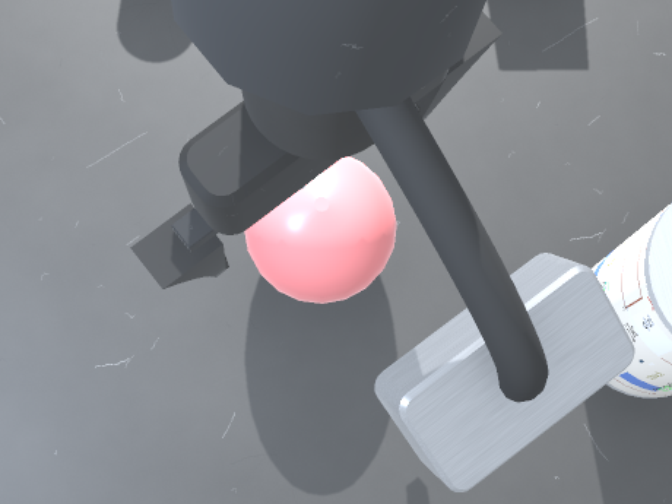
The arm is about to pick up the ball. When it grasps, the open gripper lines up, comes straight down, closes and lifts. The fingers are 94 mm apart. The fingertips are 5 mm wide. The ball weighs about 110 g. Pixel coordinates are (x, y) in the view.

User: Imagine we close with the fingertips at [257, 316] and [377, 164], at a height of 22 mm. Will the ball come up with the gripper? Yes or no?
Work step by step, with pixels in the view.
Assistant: Way in: clear.
The fingers overlap it by 48 mm from their tips.
Width at the pads: 70 mm
Once gripped, the pads press on it head-on.
Weight: about 110 g
Center of mass: [320, 227], 1 mm horizontally from the middle of where it's gripped
The pads can hold that.
Answer: Yes
